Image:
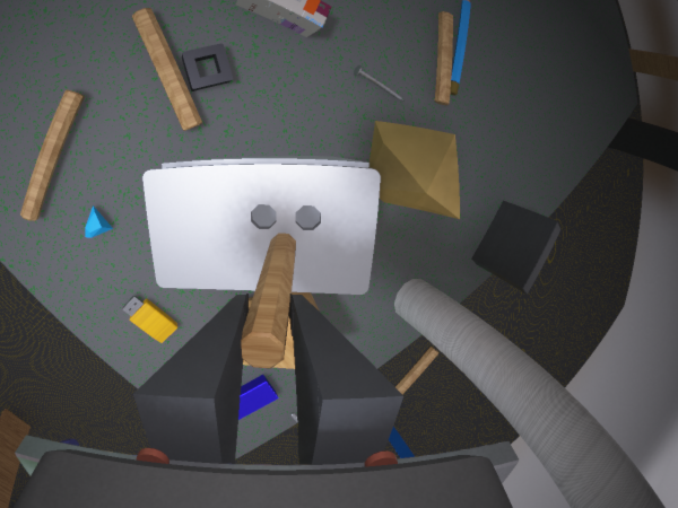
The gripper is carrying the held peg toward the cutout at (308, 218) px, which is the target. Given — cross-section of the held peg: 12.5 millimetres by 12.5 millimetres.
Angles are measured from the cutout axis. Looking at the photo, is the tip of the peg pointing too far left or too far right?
It's pointing too far right.
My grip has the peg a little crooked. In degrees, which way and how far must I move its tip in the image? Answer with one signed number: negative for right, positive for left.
2.4°
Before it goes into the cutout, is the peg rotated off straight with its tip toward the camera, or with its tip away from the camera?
It's rotated with its tip toward the camera.
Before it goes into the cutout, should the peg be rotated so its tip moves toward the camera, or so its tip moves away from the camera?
It should be rotated so its tip moves away from the camera.
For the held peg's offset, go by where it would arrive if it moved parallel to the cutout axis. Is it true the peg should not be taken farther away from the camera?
Yes
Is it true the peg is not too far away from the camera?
No
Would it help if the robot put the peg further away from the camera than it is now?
No
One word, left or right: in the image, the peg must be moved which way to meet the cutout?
right
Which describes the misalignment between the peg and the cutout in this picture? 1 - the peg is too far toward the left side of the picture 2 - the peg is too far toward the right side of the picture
1
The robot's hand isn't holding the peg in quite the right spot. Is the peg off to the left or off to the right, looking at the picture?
It's off to the left.
